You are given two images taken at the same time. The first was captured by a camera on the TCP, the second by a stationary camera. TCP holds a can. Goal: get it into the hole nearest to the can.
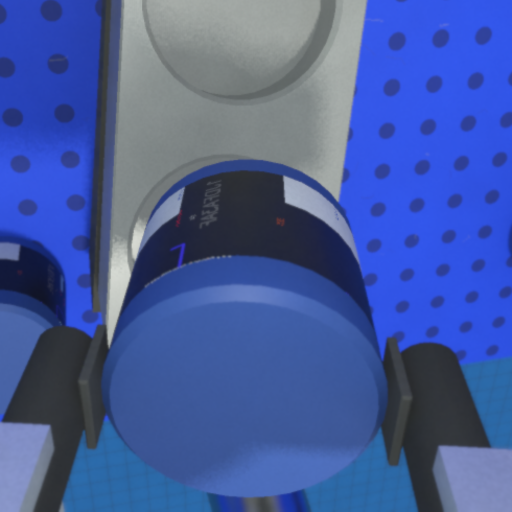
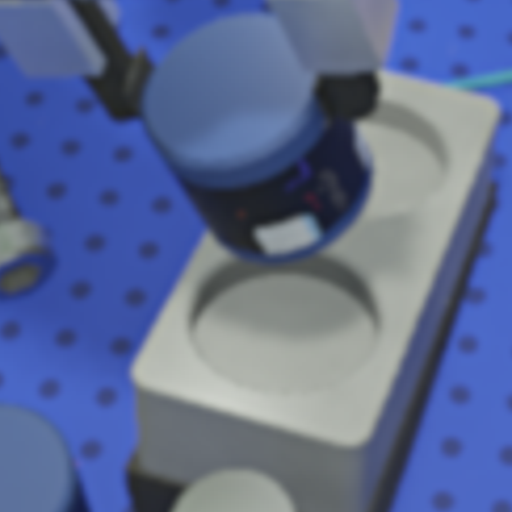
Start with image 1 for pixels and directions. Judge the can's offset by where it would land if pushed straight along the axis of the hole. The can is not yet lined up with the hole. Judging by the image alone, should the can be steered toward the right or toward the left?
Toward the right
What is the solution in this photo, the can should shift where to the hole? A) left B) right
B
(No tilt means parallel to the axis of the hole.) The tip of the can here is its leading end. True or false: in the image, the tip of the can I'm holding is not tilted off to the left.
True
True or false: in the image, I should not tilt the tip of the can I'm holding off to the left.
False
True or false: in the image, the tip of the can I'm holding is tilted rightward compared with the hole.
True
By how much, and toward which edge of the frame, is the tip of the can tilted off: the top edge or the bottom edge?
13° toward the top edge
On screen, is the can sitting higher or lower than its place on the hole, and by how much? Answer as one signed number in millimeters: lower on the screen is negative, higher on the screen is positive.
+14 mm
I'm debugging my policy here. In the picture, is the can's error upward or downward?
Upward
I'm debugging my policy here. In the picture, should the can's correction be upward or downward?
Downward
